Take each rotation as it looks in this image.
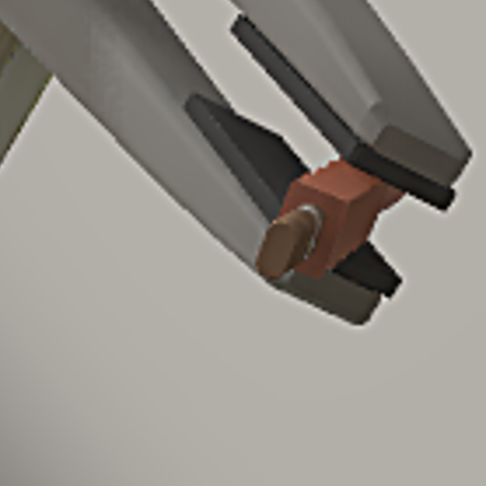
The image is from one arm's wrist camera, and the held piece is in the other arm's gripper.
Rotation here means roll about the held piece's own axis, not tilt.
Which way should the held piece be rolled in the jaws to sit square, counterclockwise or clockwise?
clockwise
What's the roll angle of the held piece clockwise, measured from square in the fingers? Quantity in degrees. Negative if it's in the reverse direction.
-11
